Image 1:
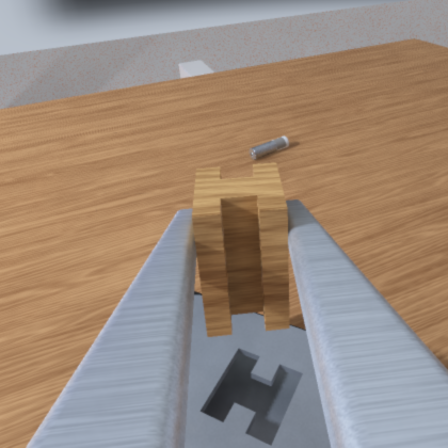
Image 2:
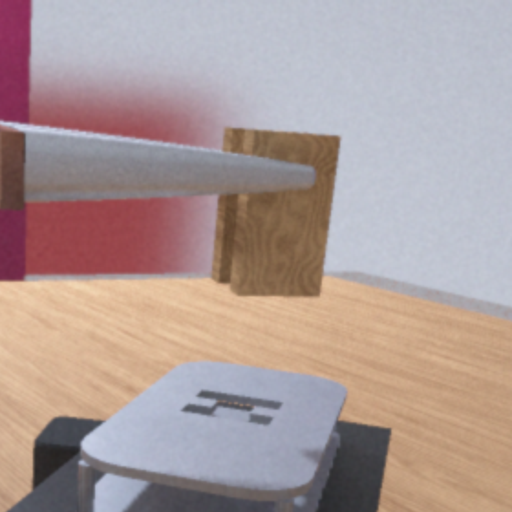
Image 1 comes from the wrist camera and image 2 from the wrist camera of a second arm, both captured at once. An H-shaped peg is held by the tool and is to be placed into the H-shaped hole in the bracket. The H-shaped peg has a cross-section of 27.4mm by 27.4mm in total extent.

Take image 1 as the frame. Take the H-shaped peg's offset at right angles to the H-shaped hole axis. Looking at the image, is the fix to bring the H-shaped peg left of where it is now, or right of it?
The fix is to bring it left.

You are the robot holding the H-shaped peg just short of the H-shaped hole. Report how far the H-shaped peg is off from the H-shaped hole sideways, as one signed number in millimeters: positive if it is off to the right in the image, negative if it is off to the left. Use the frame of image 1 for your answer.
+1.1 mm

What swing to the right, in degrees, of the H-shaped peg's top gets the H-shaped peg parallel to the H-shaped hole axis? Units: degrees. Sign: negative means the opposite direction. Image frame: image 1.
-1.2

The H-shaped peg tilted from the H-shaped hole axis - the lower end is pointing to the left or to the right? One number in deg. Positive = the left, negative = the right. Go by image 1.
1.2

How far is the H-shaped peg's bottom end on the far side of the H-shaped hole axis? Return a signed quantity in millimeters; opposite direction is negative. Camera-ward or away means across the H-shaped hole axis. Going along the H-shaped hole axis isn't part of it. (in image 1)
5.6

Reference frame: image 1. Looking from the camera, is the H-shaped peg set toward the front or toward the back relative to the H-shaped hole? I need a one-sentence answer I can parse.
It is set toward the back.

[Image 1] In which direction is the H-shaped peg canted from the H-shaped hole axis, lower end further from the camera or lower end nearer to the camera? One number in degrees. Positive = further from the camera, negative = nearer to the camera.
0.8

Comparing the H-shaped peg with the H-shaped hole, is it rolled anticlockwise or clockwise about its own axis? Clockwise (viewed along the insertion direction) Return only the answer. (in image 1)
Anticlockwise

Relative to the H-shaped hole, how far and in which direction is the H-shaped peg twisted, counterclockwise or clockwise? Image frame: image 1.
It's twisted 31.7° counterclockwise.

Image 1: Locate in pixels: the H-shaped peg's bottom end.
[246, 301]

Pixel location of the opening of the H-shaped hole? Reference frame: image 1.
[253, 391]

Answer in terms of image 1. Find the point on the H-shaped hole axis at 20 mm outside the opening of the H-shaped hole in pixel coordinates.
[249, 355]

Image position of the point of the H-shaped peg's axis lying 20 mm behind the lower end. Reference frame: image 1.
[243, 257]

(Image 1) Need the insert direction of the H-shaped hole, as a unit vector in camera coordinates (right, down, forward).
[0.06, 0.91, 0.41]

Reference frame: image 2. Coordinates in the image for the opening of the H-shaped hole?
[233, 406]

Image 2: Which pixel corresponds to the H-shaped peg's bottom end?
[263, 287]

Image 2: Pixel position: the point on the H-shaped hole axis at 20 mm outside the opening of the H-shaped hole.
[239, 349]

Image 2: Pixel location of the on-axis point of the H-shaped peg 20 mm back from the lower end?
[270, 225]

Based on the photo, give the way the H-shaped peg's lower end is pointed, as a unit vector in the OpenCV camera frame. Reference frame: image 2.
[-0.07, 0.94, 0.35]

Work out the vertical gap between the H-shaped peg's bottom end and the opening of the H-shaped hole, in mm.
40.7

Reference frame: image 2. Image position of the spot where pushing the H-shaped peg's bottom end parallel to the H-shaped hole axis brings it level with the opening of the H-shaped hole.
[250, 407]

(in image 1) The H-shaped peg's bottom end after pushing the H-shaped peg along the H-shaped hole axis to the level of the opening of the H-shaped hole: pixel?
[254, 377]
